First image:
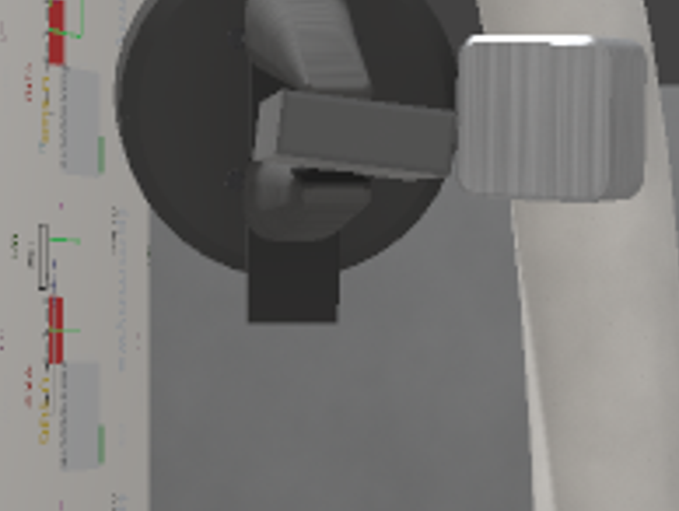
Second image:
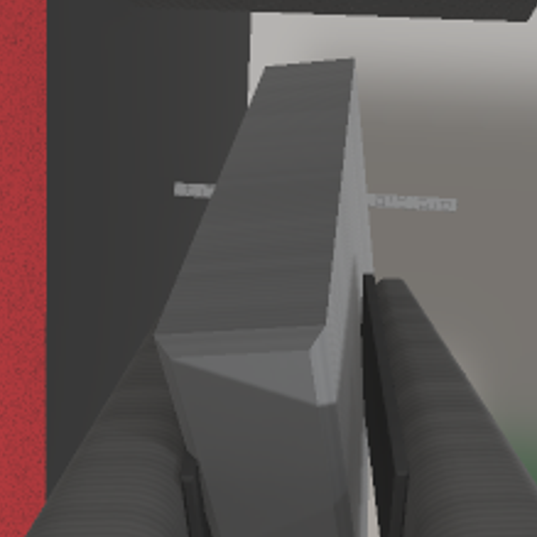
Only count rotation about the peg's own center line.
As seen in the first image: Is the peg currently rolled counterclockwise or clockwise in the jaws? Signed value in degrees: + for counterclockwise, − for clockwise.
-7
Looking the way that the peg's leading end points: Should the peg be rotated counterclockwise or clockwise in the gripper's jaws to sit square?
Clockwise
